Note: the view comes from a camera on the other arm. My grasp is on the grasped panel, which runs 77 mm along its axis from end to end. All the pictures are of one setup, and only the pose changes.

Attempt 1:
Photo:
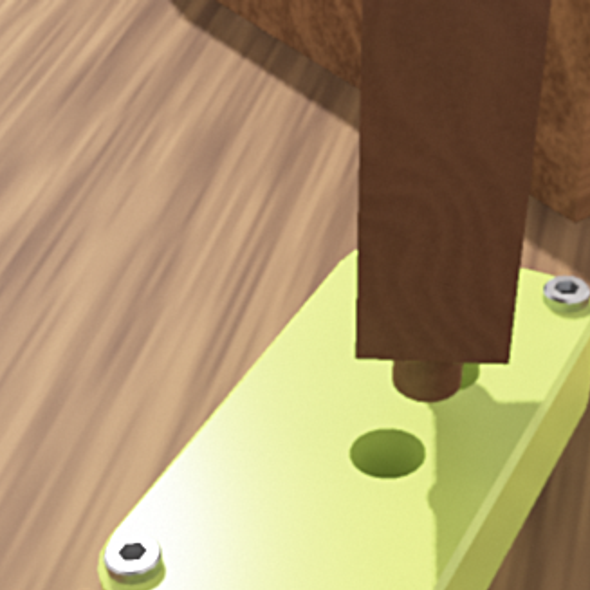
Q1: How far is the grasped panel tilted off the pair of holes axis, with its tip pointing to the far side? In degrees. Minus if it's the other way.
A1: +0.2
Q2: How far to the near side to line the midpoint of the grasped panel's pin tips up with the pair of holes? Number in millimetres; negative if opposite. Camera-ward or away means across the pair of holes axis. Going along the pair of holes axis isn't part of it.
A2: +3
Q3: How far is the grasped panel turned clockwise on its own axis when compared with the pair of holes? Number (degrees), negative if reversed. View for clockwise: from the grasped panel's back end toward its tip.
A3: -23.3
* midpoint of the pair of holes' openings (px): (417, 410)
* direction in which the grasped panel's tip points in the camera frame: [-0.03, 0.73, 0.68]

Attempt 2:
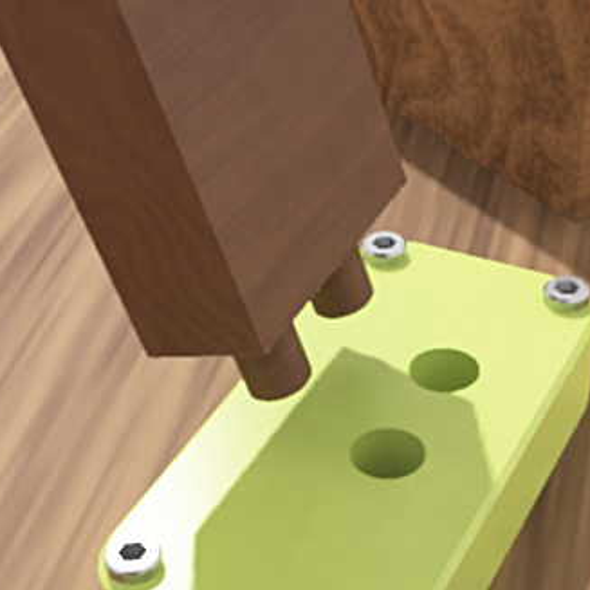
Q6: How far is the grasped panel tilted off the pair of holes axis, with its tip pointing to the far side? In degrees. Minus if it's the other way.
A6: -7.6
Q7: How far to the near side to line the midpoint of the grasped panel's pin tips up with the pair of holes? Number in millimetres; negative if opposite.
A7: +6
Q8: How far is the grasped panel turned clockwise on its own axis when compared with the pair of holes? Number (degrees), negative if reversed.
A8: 0.0
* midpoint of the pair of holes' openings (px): (417, 410)
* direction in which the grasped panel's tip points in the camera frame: [0.30, 0.78, 0.55]

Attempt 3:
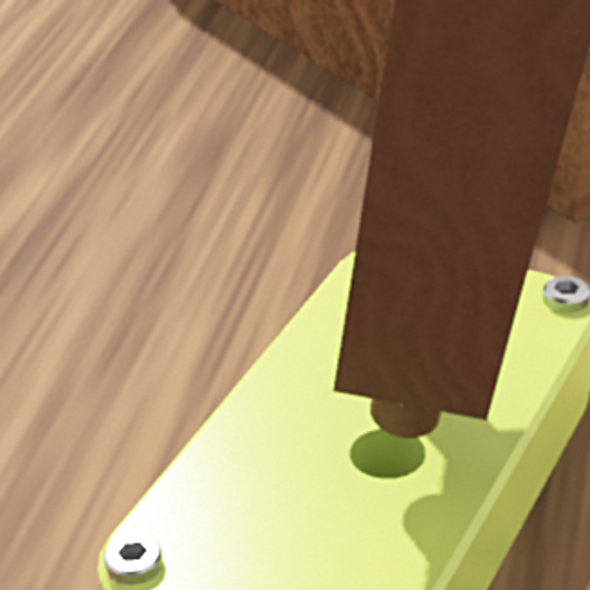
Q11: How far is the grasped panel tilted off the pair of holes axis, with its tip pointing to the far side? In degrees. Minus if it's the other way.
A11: +3.7
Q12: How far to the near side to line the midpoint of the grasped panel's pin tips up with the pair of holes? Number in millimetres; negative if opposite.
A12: -2
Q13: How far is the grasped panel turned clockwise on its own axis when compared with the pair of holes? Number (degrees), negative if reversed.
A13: -17.9
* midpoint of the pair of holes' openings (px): (417, 410)
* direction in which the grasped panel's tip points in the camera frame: [-0.14, 0.68, 0.72]

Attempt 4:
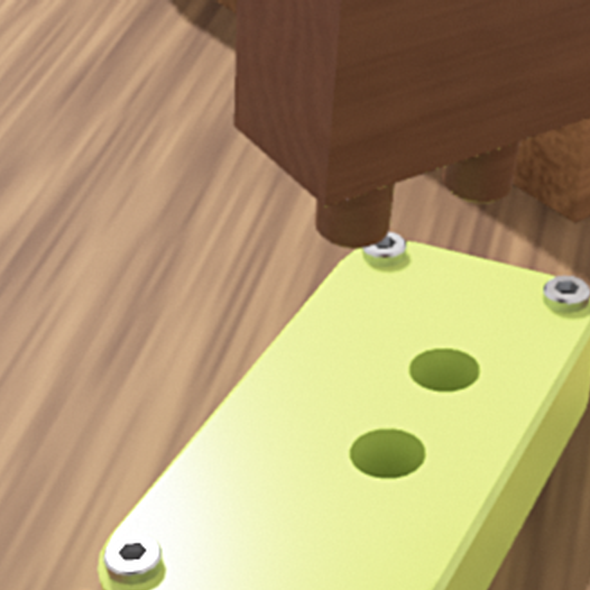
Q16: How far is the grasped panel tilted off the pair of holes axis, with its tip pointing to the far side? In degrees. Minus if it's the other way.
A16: +2.4
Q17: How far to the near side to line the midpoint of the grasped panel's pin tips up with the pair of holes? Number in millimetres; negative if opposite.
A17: +2
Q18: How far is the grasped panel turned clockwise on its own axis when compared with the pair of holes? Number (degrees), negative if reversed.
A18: +28.9
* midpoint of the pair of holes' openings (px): (417, 410)
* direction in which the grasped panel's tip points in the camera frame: [-0.09, 0.70, 0.71]

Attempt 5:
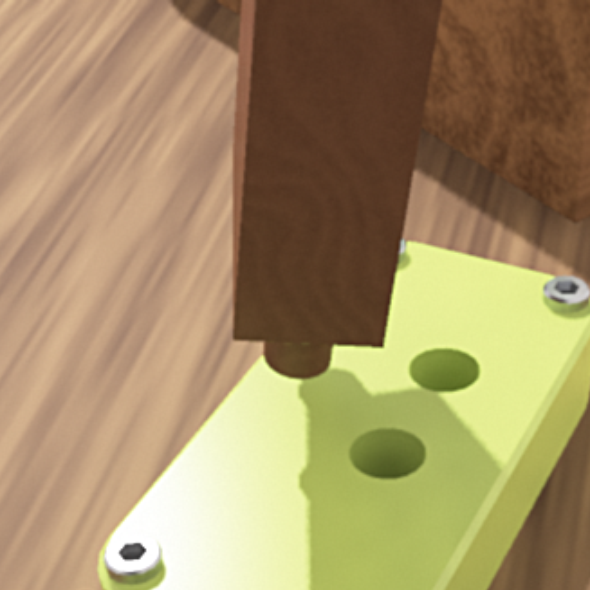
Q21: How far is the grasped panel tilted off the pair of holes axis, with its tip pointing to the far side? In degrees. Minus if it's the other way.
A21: +3.5
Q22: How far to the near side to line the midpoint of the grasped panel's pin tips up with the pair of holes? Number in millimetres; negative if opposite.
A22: +7
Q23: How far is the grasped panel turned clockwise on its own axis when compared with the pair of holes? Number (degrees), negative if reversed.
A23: -28.7
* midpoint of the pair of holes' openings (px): (417, 410)
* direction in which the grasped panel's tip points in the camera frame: [-0.12, 0.69, 0.71]

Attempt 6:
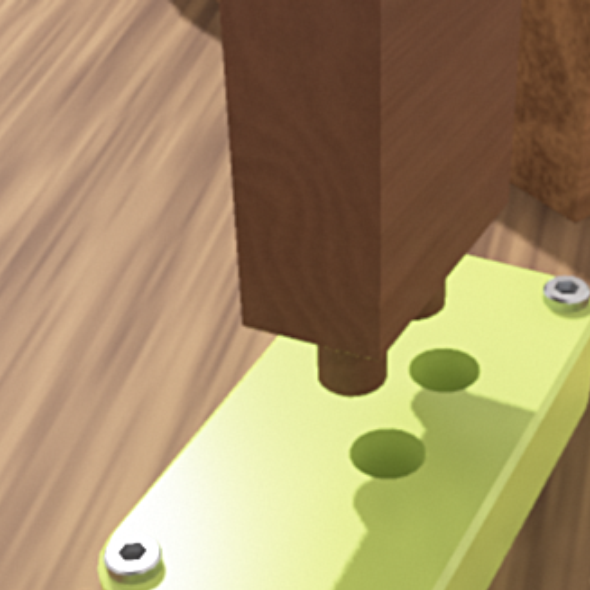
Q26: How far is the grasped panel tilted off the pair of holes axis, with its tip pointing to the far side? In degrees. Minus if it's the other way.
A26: -3.5
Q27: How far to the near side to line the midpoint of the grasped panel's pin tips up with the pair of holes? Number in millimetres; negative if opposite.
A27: +2
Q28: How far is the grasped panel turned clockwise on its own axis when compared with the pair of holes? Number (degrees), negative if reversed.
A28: 0.0
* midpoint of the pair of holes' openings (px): (417, 410)
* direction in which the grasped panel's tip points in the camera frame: [0.00, 0.77, 0.63]

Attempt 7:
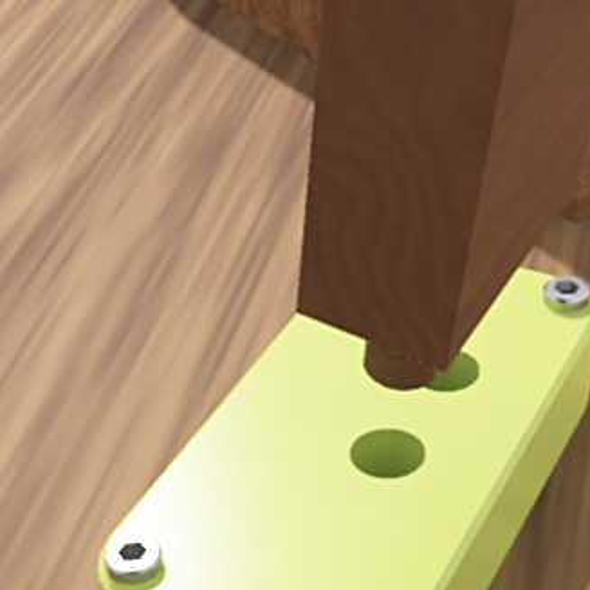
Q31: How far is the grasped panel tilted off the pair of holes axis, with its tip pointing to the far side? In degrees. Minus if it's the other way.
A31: +3.0
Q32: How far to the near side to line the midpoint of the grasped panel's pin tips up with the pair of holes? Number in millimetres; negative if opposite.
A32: -6
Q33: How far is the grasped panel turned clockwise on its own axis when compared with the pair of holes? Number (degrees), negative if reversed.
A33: +0.7
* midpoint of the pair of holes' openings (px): (417, 410)
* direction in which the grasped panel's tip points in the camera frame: [-0.11, 0.69, 0.72]
